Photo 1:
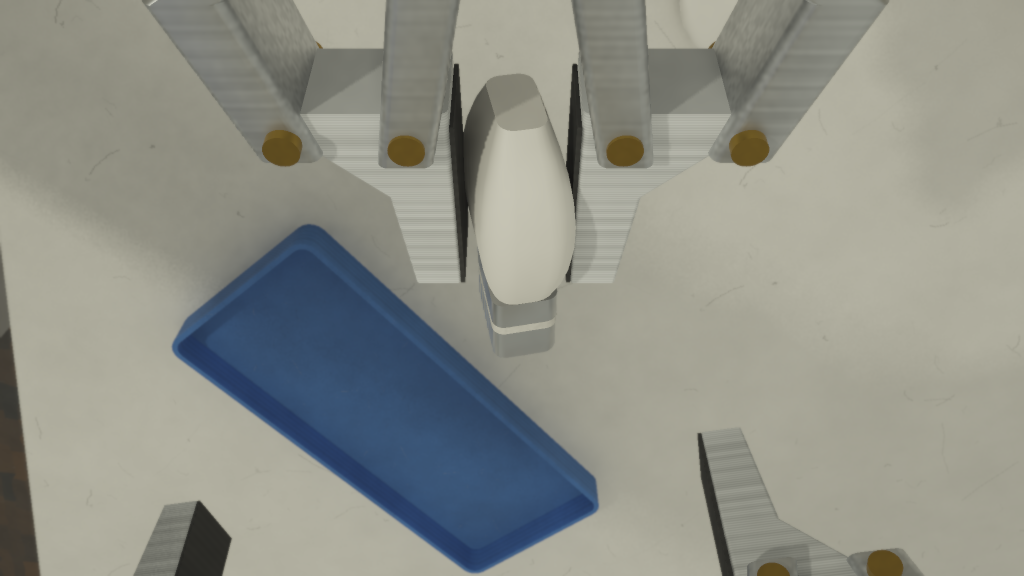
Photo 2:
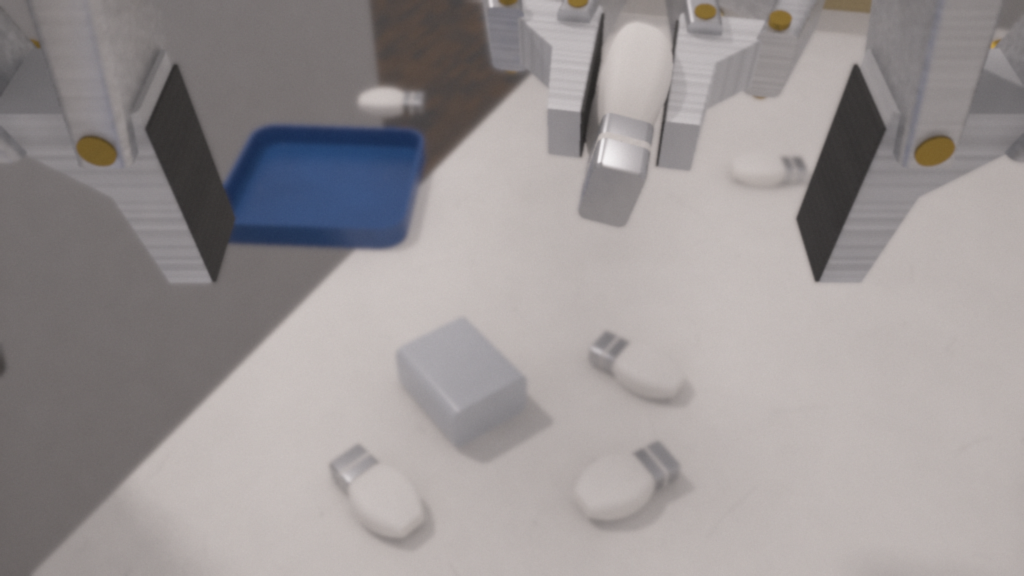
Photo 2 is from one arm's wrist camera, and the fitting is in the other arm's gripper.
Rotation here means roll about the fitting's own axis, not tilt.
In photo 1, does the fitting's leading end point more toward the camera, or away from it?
away
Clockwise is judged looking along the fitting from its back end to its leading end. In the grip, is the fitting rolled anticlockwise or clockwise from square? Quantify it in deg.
anticlockwise, 11.2°
